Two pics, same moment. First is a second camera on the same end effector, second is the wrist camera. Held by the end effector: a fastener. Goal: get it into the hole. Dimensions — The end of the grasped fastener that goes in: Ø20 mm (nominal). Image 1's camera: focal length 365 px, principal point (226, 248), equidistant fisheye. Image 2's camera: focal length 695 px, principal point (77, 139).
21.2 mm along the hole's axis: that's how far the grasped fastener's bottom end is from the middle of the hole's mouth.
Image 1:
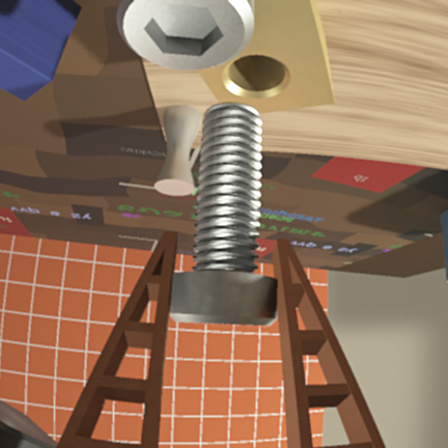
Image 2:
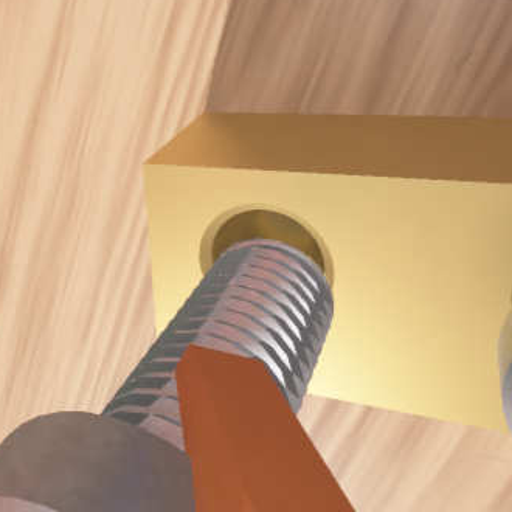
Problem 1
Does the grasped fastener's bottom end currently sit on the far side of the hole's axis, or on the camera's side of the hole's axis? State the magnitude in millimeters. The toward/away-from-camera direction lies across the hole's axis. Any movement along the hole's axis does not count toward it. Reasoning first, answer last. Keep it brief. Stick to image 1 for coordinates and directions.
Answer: Image 1: tip at (232, 117), hole at (256, 78)
Image 2: tip at (271, 293), hole at (263, 266)
Let g be the gap along the axis, d the offset away from image 1's camera, and s the offset to the right in image 1
s ≈ -8.1 mm
In image 1 it looks 13.3 mm out along the axis: 0.75 g + 0.66 d + 0.03 s = 13.3
In image 2 it looks 2.9 mm across the axis (right is positive): -1.0 d + 0.09 s = 2.9
Solving: g = 21.3 mm, d = -3.6 mm
=> 3.6 mm to the camera's side
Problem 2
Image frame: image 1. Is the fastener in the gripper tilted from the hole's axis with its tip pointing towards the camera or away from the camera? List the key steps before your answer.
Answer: If it were straight, the fastener would be seen about 55° from end-on
It's seen about 57° from end-on
Its rear end leans 57 - 55 = 2° away from the camera, so its tip points towards the camera
=> Towards
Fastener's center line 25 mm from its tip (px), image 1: (229, 185)
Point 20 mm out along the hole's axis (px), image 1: (256, 120)
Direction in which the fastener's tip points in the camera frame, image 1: [0.05, -0.98, 0.21]
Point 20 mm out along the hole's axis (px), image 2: (236, 319)
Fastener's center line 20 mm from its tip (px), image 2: (233, 362)
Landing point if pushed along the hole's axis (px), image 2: (296, 238)
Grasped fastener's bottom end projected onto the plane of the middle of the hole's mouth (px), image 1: (234, 70)
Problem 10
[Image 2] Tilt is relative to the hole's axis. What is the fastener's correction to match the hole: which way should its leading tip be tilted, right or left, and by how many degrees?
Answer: Left, 2 degrees
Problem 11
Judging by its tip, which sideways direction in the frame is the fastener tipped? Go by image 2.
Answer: Right
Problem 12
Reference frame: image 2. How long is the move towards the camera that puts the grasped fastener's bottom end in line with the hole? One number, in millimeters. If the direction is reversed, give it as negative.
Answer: -8.3
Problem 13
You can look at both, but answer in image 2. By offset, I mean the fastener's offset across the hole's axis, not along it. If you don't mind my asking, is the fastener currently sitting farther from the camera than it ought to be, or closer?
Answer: closer
